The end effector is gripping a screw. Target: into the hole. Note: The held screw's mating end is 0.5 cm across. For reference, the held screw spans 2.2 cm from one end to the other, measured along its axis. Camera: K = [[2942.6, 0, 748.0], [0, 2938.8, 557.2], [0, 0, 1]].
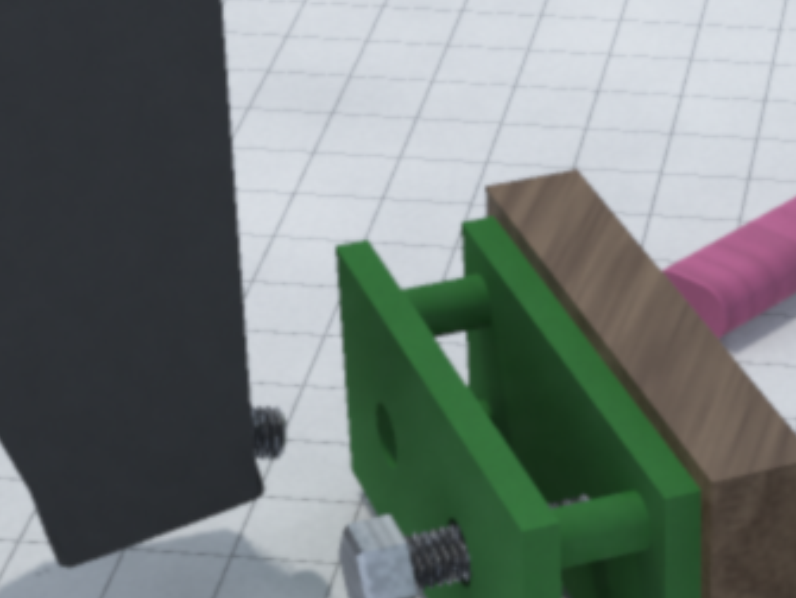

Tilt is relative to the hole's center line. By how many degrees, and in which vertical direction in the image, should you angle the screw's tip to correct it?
13° up
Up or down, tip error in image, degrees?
Down 13°
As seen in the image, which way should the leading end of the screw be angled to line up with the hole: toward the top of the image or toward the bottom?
top
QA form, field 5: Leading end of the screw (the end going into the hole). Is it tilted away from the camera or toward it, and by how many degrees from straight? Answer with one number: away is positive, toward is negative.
9°
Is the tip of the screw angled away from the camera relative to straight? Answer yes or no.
yes
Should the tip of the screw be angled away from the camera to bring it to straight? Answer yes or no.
no
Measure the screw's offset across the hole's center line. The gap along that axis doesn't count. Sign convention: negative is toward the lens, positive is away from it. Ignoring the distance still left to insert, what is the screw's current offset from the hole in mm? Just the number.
3.5
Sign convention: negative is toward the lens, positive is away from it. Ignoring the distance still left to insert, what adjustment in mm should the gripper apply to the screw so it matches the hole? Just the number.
-3.5
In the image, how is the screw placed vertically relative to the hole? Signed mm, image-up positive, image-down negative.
+2.2 mm
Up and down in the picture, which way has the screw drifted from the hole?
Up
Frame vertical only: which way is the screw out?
Toward the top
